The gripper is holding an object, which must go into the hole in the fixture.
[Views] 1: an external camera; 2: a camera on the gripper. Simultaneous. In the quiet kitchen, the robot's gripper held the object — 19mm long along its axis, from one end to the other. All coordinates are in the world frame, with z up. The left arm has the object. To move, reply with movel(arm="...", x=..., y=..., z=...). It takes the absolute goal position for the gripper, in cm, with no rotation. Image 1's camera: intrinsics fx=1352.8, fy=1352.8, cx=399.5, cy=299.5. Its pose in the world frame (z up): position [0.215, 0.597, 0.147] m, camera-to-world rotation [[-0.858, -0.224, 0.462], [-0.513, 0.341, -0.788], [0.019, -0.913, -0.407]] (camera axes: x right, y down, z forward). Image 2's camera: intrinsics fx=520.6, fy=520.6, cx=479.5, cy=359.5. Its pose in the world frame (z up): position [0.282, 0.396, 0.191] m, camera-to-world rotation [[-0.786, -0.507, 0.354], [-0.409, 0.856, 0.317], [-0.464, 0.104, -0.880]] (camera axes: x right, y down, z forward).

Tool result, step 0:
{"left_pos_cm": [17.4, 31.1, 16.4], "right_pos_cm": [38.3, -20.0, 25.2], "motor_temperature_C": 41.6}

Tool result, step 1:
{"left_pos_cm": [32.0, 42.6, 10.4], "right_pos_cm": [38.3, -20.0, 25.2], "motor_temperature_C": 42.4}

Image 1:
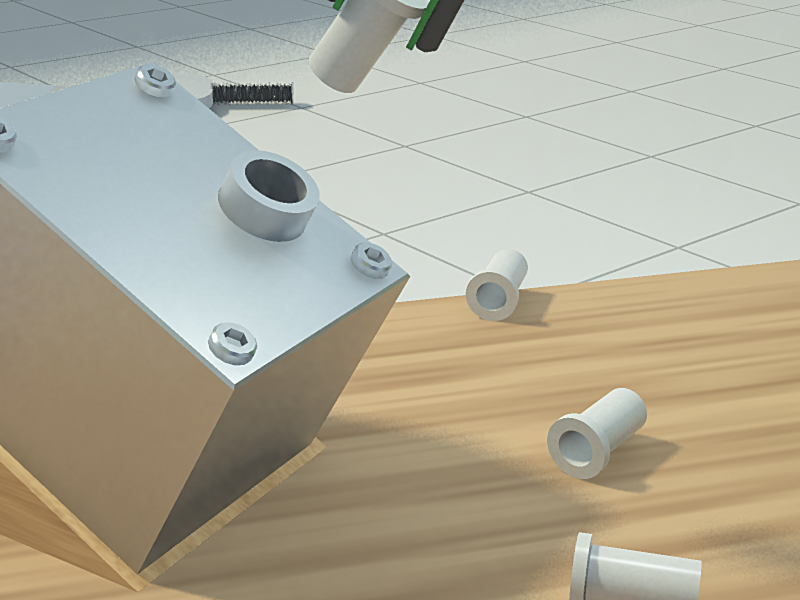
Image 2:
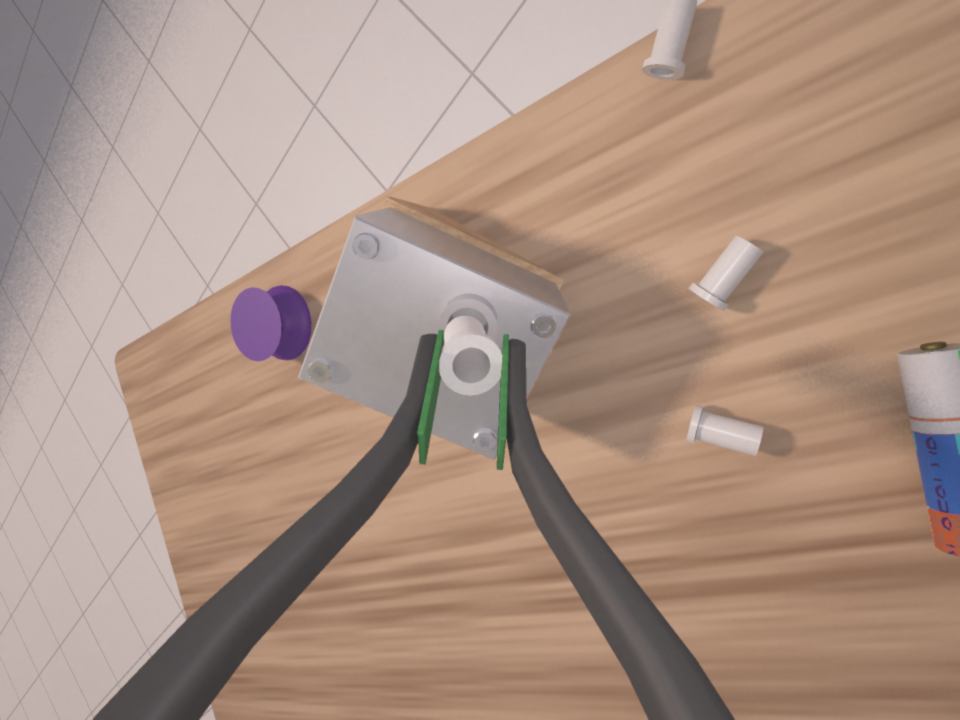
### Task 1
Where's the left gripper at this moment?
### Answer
[32.0, 42.6, 10.4]

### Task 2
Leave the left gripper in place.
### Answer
movel(arm="left", x=32.0, y=42.6, z=10.4)

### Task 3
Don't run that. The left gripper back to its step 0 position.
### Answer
movel(arm="left", x=17.4, y=31.1, z=16.4)

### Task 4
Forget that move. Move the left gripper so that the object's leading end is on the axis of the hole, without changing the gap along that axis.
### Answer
movel(arm="left", x=31.9, y=43.0, z=10.4)

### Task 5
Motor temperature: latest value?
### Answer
42.4 C
